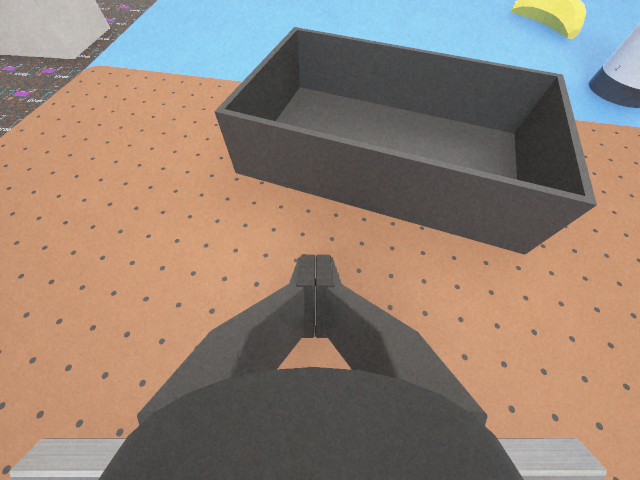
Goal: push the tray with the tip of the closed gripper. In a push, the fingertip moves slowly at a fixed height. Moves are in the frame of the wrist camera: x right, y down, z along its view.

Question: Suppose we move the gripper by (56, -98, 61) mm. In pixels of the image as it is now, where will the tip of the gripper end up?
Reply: (395, 128)

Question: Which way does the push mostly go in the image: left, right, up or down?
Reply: up

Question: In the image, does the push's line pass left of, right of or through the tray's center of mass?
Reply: Through it

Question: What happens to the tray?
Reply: It slides along with almost no turn.
